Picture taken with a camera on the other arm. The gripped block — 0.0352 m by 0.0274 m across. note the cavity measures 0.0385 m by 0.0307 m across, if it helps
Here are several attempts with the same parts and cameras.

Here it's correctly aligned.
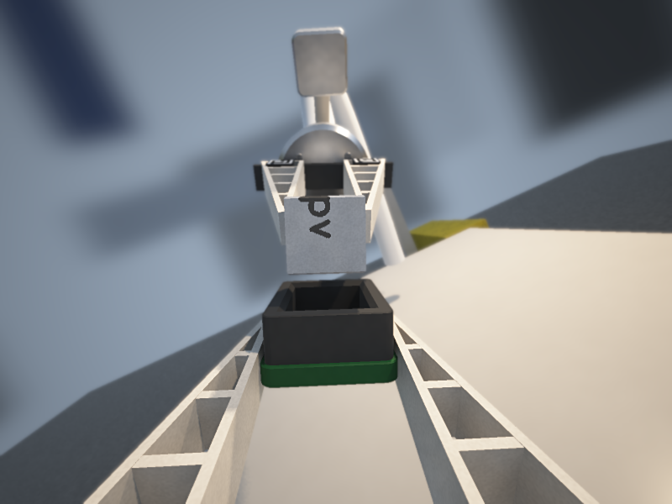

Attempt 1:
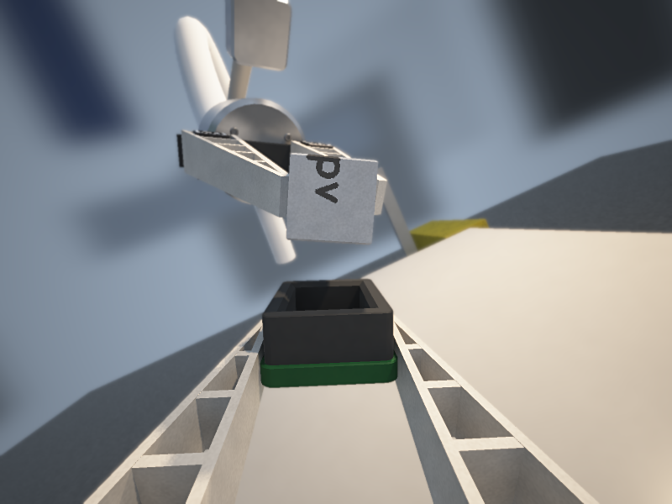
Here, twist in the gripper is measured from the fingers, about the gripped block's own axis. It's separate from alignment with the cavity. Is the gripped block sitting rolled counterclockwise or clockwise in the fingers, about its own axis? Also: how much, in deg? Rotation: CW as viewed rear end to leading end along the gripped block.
Clockwise, 23°
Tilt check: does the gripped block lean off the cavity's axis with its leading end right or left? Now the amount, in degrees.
Left, 5°
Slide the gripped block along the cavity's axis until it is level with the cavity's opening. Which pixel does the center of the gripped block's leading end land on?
(327, 298)

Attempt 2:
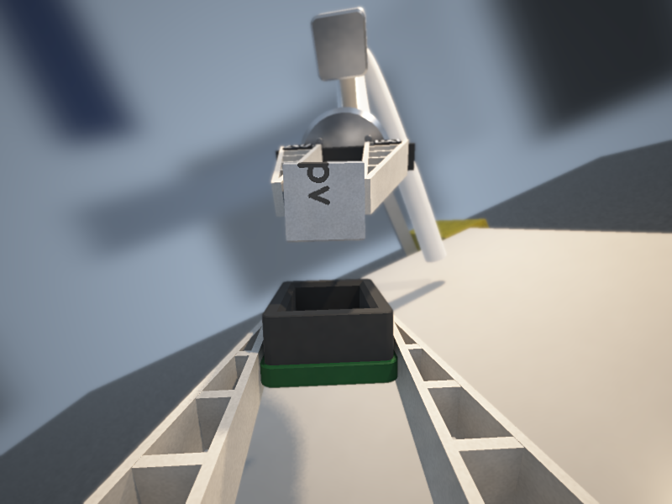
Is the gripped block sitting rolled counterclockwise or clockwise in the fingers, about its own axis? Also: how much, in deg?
Counterclockwise, 9°
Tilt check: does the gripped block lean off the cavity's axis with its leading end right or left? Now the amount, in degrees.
0°
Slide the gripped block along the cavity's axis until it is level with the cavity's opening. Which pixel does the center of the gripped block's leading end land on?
(327, 292)

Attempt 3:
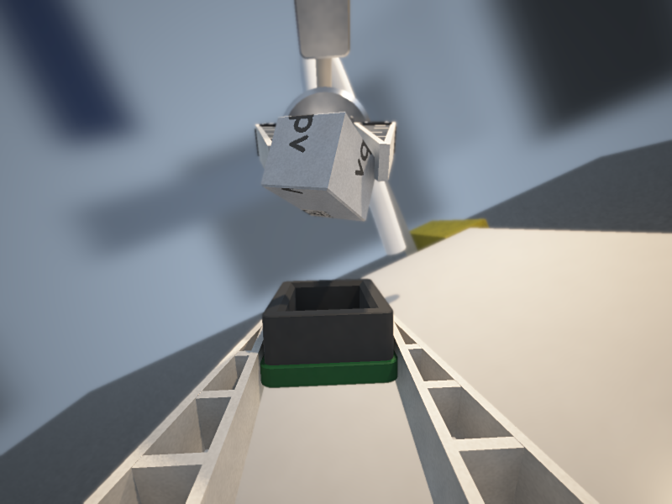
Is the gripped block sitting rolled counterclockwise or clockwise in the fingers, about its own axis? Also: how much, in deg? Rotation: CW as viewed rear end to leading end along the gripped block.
Clockwise, 28°
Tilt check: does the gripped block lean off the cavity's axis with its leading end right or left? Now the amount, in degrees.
Left, 15°
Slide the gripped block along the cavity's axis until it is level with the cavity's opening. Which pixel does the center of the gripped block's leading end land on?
(320, 295)

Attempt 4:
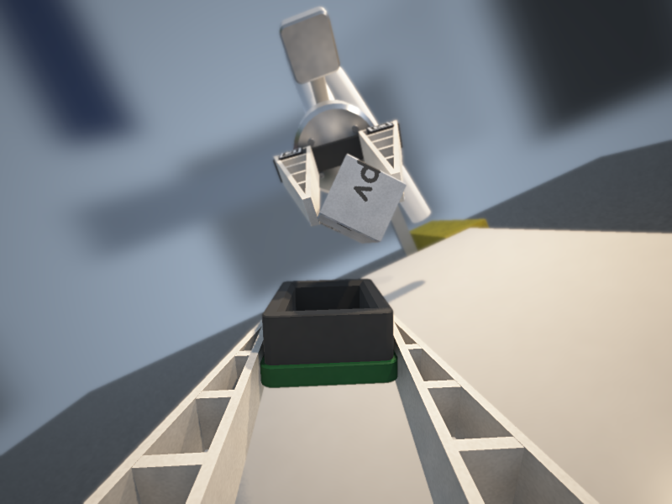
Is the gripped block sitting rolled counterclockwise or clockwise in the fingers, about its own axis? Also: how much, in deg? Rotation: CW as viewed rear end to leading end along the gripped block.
Counterclockwise, 13°
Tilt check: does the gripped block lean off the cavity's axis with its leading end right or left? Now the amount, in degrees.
Left, 26°
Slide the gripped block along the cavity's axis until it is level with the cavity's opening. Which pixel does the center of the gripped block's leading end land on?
(344, 282)

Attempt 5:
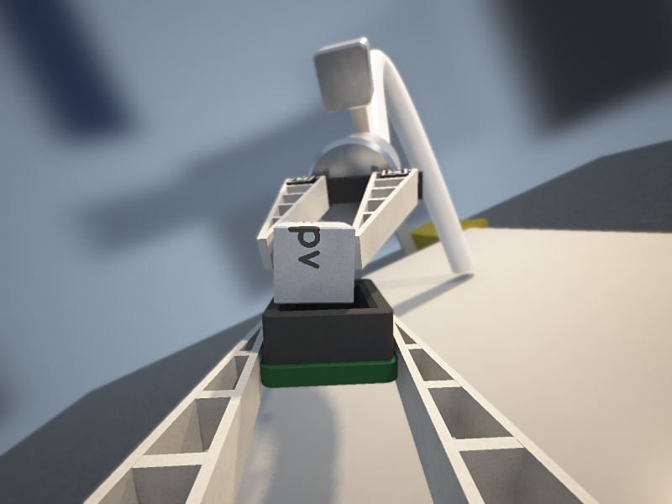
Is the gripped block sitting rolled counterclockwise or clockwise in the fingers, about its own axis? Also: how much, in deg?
Counterclockwise, 18°
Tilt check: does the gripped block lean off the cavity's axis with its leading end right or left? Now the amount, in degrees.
Left, 3°
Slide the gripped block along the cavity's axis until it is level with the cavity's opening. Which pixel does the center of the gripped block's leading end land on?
(314, 294)

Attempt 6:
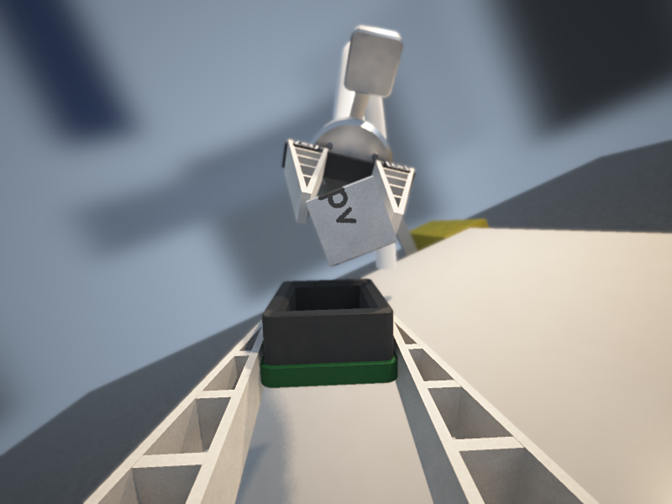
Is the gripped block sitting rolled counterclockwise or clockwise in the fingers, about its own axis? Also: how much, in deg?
Clockwise, 2°
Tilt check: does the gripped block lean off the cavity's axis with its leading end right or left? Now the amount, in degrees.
Right, 20°
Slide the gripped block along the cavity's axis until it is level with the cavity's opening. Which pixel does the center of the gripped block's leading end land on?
(360, 286)
